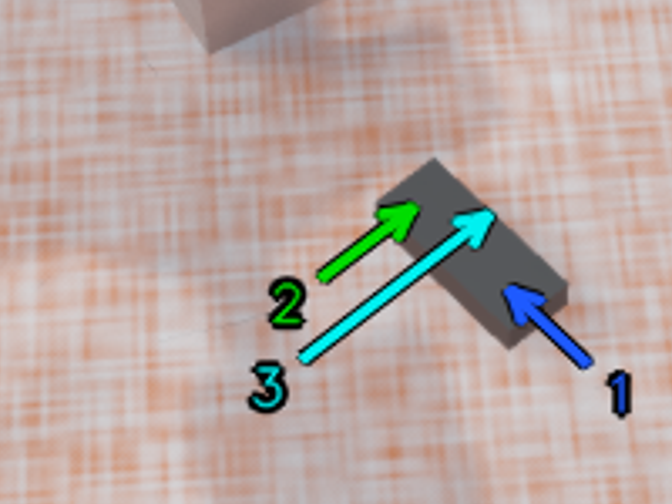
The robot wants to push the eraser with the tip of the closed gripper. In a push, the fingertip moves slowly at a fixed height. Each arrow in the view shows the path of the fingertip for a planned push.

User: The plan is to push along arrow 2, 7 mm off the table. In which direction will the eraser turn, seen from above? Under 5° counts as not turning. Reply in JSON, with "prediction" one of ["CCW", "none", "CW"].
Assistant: {"prediction": "CW"}

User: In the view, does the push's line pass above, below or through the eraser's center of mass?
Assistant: Above it

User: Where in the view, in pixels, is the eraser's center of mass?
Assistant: (470, 252)

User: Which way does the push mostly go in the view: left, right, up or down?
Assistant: right

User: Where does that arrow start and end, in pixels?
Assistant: From (323, 276) to (411, 209)
